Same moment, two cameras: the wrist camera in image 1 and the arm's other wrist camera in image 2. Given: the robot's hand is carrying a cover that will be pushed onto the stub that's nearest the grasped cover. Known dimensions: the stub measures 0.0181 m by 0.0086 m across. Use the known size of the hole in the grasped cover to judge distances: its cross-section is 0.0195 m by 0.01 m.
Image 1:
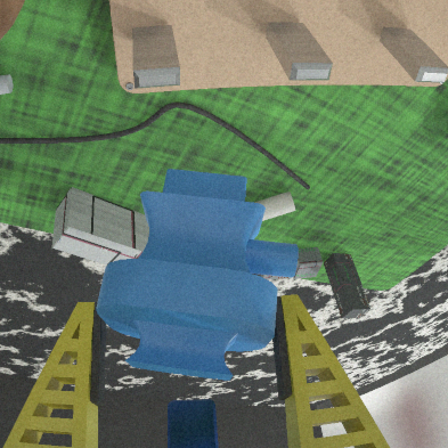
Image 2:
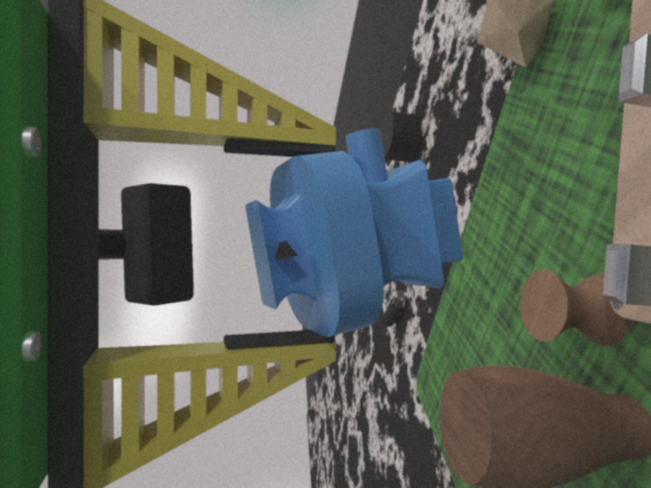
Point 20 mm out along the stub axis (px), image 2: x=553, y=268
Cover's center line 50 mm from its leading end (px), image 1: x=181, y=356
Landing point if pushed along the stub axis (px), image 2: x=614, y=237
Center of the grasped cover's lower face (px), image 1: x=206, y=184
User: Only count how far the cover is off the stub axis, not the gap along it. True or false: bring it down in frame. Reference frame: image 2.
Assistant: True
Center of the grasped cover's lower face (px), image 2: x=443, y=220
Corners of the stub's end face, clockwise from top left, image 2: x=606, y=249, x=618, y=250, x=614, y=296, x=602, y=294
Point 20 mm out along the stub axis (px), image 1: x=160, y=110
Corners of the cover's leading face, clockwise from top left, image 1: x=166, y=167, x=247, y=176, x=243, y=199, x=169, y=191
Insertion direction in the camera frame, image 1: [-0.11, -0.75, 0.65]
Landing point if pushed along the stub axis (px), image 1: x=185, y=79
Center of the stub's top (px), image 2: x=610, y=272
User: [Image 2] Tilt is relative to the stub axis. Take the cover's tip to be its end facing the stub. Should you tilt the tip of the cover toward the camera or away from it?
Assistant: toward
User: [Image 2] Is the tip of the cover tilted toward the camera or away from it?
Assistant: away
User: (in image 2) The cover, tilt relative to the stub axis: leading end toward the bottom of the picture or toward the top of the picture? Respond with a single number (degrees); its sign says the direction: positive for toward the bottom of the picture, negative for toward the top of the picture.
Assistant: -14
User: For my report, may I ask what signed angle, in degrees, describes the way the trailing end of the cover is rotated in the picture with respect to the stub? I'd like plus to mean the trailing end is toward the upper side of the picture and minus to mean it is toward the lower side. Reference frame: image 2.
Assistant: -14°
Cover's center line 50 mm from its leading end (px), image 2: x=274, y=252
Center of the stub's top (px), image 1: x=157, y=80
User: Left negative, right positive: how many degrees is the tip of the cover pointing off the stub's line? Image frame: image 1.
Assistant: 15°
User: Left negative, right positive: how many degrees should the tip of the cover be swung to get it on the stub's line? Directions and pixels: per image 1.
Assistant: -15°
